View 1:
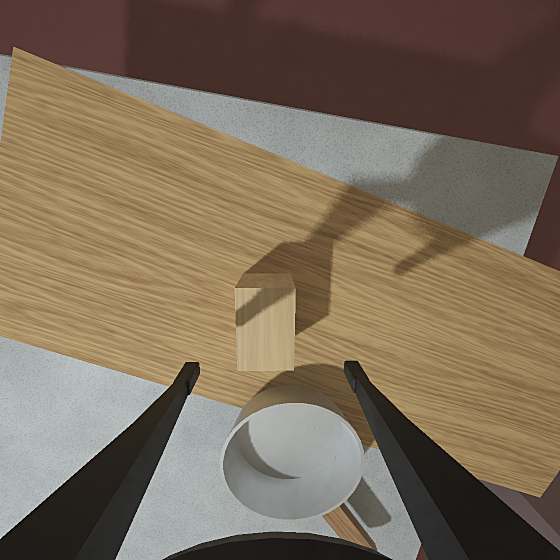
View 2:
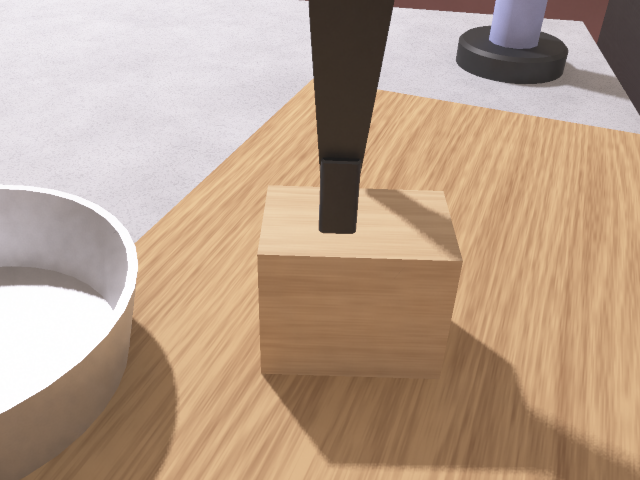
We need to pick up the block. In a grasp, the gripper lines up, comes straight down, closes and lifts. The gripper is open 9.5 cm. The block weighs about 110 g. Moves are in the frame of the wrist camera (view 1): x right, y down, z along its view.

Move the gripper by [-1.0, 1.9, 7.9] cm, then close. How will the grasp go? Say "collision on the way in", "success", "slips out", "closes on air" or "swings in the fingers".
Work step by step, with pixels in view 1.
Open fingertips: [214, 360] and [312, 359]
Their height above the table: 2.1 cm
Way in: clear.
Between the pads: nothing. They close 0.8 cm to the side of it.
Answer: closes on air

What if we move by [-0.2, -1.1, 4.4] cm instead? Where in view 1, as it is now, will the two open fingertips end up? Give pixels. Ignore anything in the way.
[214, 336] and [328, 336]

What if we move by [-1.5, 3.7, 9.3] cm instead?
[213, 373] and [306, 372]

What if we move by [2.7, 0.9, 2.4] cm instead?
[246, 369] and [371, 368]

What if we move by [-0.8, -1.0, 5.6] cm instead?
[211, 334] and [319, 334]
